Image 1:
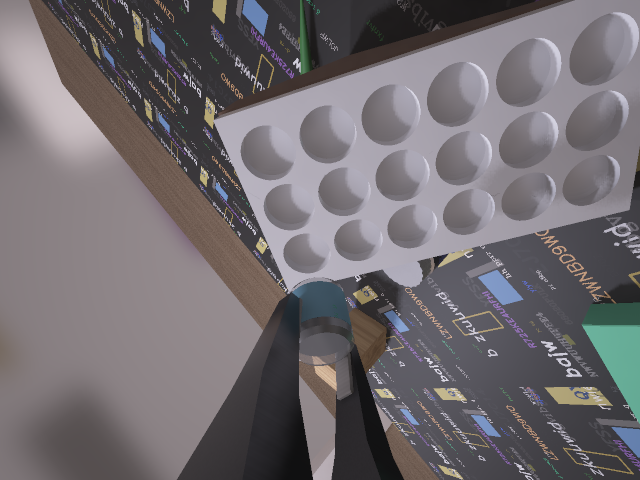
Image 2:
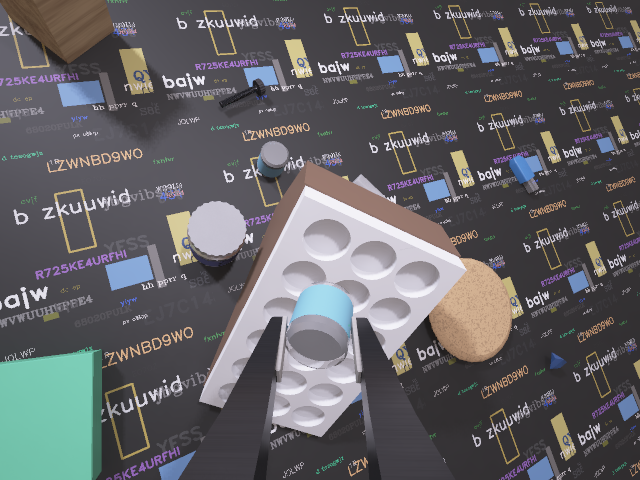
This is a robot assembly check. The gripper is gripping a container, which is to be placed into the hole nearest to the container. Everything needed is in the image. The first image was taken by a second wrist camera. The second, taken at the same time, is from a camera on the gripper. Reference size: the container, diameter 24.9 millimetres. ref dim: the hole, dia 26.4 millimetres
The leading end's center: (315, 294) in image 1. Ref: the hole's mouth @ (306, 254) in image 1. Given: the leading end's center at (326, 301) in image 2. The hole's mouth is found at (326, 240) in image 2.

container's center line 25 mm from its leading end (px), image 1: (322, 341)
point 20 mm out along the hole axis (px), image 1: (305, 275)
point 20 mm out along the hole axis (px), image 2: (327, 260)
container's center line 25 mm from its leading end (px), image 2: (316, 342)
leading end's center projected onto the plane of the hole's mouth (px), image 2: (325, 252)
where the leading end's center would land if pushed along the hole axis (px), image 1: (317, 246)
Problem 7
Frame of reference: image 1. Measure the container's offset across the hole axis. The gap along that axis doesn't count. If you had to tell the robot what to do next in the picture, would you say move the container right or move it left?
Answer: I'd say move it left.
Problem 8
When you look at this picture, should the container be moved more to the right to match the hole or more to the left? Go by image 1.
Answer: left
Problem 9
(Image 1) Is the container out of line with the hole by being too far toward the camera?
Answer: Yes
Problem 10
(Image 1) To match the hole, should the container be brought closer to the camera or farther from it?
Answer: Farther
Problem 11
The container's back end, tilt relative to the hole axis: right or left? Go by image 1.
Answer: right
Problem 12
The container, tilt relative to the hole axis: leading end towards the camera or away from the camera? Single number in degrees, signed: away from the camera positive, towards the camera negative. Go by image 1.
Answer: -7
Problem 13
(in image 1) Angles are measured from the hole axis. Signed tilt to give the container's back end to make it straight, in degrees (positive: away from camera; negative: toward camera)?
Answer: -7°
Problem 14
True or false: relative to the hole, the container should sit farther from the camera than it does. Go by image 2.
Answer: False
